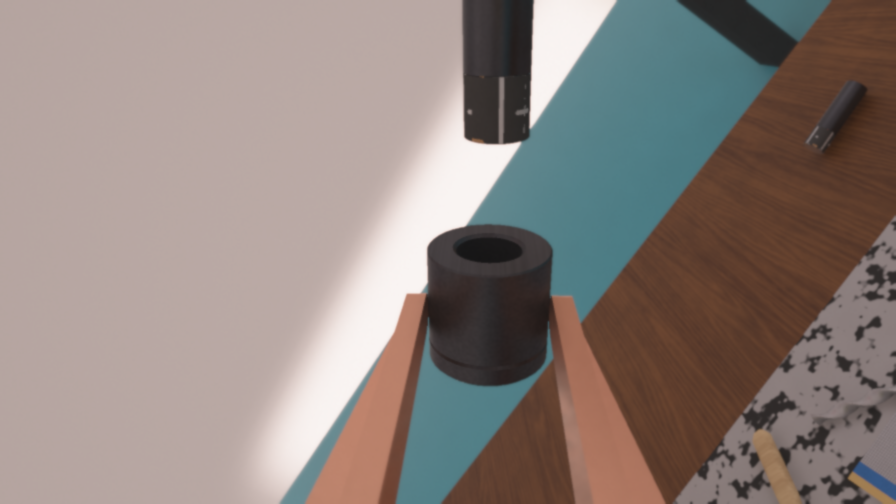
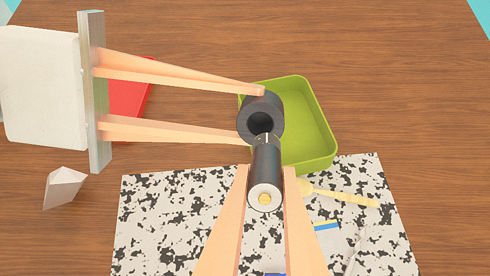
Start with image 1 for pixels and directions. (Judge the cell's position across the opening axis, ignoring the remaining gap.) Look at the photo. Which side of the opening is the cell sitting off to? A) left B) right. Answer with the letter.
B
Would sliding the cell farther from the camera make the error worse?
Yes
